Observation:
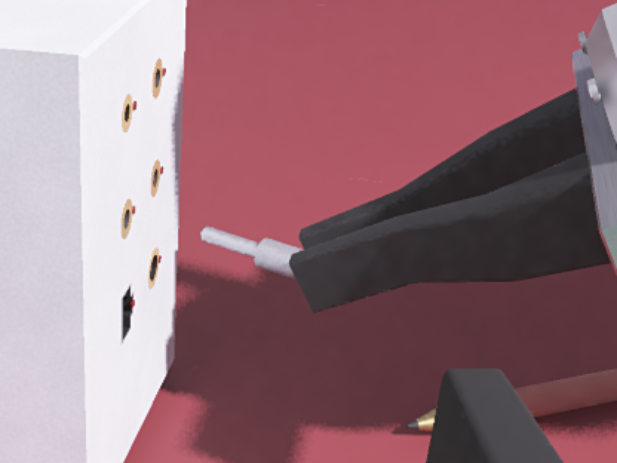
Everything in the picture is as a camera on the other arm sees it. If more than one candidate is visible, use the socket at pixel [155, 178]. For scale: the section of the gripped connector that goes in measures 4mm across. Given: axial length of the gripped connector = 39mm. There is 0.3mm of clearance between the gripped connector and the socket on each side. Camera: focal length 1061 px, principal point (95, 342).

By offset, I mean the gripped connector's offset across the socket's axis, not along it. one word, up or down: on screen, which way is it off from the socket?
down
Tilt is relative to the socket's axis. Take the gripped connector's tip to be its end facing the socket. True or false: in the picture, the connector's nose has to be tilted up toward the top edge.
False
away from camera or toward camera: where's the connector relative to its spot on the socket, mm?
away from camera, 26.9 mm
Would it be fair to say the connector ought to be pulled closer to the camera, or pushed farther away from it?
pulled
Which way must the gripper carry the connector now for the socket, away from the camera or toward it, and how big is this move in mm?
Toward the camera, 26.9 mm.
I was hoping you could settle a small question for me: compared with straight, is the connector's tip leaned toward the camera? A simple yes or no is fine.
No
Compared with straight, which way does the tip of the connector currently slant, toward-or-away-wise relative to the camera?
Away from the camera
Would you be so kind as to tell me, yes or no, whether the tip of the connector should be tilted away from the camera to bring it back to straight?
No
